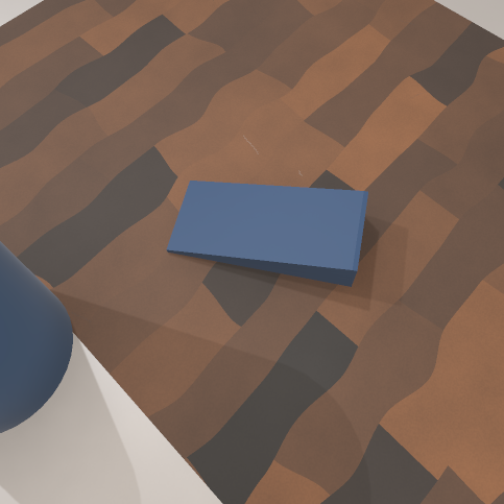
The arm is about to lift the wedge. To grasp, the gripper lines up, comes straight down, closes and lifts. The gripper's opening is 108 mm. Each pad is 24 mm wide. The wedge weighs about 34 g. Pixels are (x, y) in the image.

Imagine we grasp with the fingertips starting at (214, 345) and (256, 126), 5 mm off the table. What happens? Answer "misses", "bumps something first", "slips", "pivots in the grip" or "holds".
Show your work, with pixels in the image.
Way in: clear.
The fingers overlap it by 7 mm from their tips.
Width at the pads: 37 mm
Once gripped, the pads press on it head-on.
Weight: about 34 g
Center of mass: (289, 230), 23 mm horizontally from the middle of where it's gripped
The pads can hold that.
Answer: holds
